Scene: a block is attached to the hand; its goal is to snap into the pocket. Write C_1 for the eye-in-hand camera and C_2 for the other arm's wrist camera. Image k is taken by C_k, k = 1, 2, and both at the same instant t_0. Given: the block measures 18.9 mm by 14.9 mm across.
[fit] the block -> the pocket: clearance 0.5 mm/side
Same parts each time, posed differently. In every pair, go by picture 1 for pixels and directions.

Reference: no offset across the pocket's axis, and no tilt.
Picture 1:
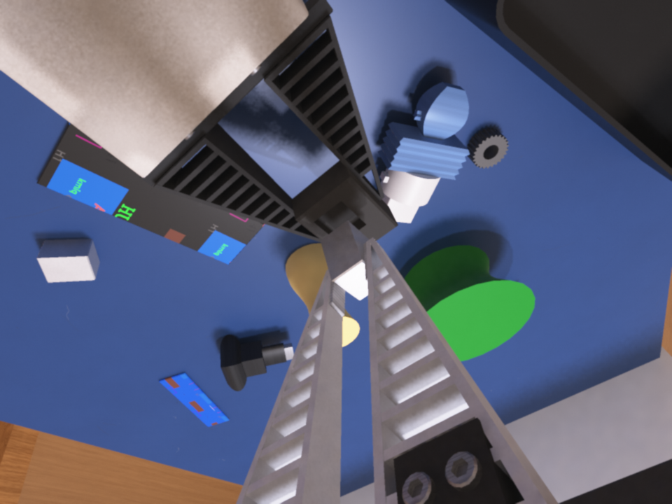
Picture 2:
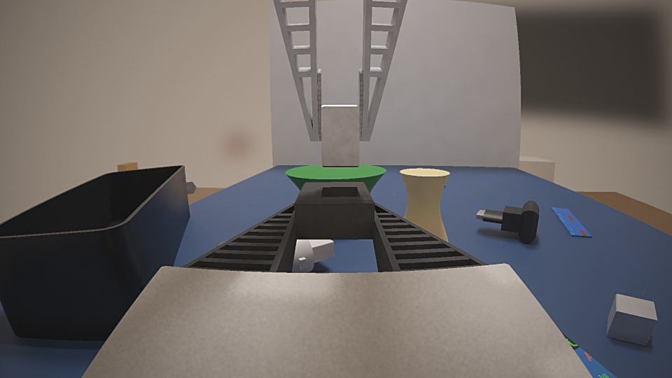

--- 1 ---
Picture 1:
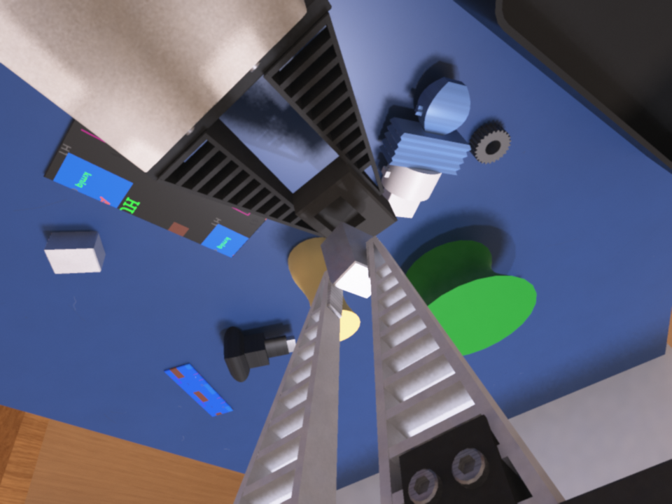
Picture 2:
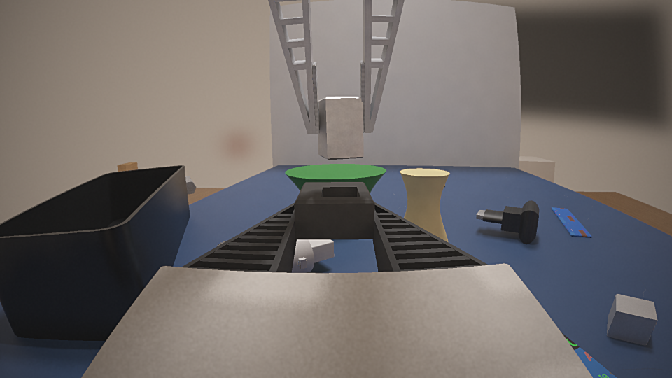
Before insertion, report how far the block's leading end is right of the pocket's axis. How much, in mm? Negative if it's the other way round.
0.0
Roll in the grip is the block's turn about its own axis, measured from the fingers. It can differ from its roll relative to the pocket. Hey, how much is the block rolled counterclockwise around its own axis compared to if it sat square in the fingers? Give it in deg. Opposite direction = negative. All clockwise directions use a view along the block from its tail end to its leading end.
14
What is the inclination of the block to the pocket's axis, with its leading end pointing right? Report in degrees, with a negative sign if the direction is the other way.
-1
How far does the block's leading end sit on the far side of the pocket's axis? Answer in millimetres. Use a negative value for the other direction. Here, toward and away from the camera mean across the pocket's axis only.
-0.1
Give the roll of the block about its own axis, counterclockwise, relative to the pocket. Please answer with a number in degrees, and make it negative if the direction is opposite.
13
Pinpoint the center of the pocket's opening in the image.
[340, 218]
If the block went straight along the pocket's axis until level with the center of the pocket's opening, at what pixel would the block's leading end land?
[340, 218]

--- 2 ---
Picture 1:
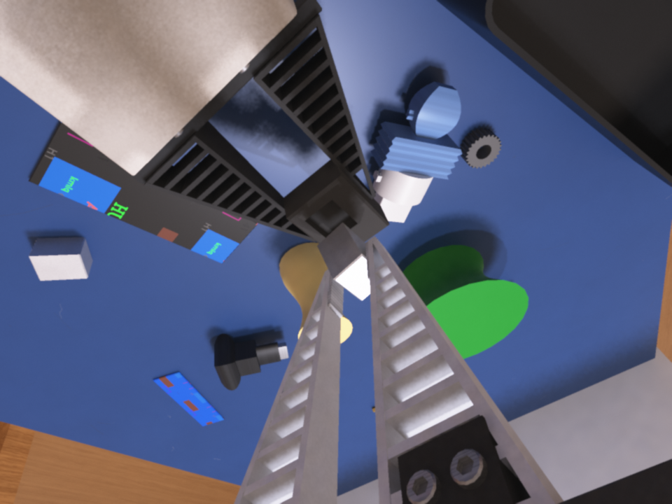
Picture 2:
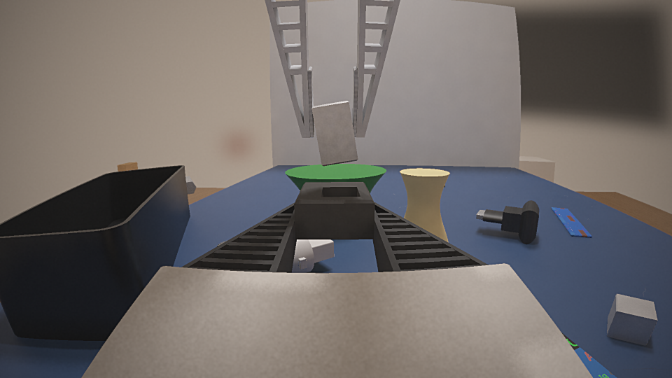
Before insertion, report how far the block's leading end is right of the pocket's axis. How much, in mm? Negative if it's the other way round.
1.5
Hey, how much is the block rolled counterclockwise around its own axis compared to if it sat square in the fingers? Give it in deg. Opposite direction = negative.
0
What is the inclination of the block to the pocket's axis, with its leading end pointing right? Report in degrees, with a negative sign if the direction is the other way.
-7
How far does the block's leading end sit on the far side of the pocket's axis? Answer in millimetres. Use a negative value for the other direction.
2.7
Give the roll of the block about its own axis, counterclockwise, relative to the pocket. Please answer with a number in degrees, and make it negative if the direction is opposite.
0
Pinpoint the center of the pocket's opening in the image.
[331, 222]
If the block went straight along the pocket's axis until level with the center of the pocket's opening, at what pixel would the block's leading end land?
[336, 225]

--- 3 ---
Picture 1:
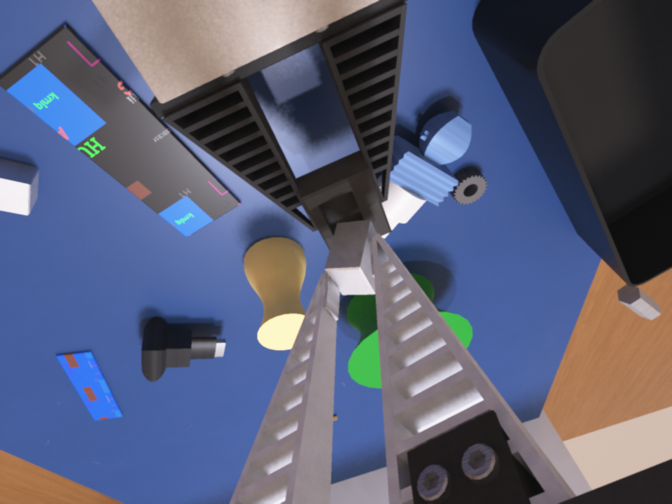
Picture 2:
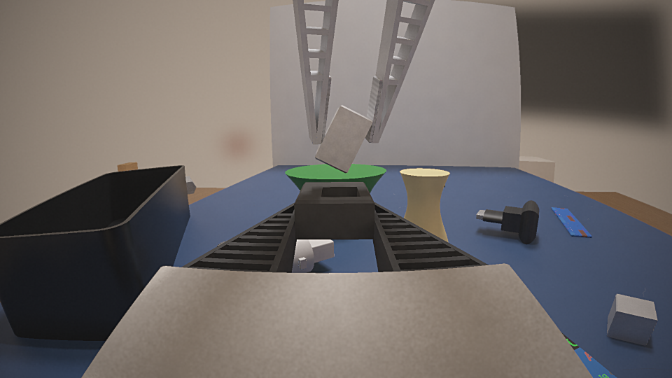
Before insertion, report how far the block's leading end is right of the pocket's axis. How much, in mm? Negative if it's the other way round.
4.7
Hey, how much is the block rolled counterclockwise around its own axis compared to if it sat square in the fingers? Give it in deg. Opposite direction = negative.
-17
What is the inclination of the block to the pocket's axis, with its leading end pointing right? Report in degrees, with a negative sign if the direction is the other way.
27
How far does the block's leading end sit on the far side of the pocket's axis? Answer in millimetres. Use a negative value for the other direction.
4.6
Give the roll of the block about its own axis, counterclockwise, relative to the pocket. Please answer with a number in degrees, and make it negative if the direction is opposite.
2
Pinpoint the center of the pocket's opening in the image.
[342, 214]
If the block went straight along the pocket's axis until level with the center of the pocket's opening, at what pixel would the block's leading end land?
[354, 217]

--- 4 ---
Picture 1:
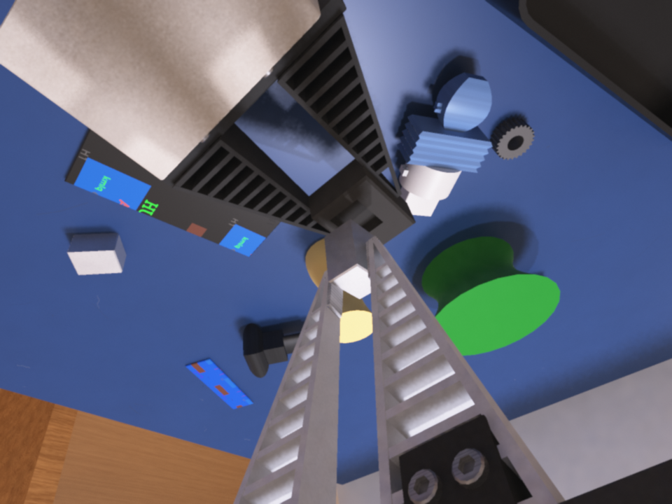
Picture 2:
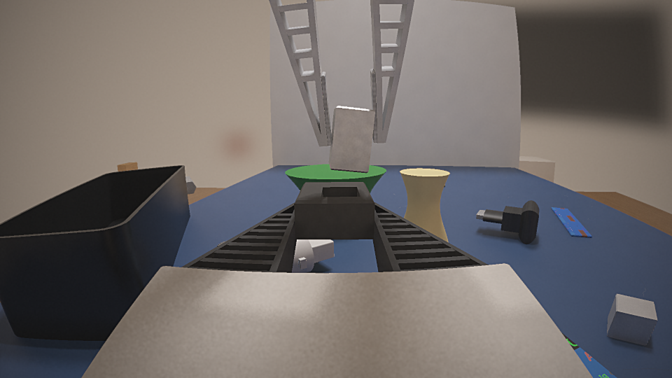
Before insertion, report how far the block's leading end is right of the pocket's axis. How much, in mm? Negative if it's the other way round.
-4.2
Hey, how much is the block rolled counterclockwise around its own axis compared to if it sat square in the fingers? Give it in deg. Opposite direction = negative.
6
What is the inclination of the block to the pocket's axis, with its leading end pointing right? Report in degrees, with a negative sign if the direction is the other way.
5
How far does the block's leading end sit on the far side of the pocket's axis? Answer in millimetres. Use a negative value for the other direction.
-2.1
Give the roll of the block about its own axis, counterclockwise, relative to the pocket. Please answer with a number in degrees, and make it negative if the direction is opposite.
3
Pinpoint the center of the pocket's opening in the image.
[356, 221]
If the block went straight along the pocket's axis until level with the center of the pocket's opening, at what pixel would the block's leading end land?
[347, 220]
